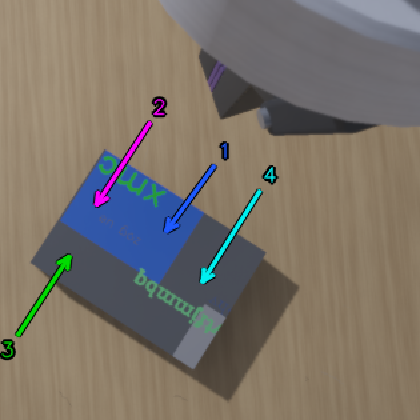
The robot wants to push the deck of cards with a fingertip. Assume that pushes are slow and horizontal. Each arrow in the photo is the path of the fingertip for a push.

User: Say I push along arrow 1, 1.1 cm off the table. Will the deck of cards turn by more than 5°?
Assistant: No.
